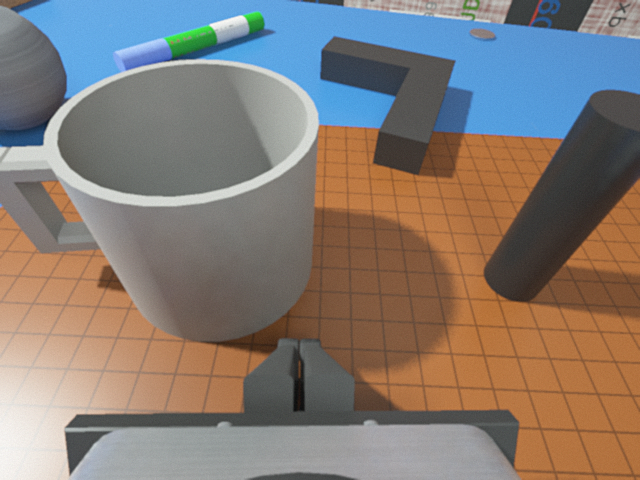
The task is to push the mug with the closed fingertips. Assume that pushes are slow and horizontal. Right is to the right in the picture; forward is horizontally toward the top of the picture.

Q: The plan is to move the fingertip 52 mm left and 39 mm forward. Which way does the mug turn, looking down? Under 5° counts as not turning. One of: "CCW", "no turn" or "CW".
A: CW

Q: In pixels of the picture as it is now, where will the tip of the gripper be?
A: (182, 273)

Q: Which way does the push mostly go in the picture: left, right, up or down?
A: left
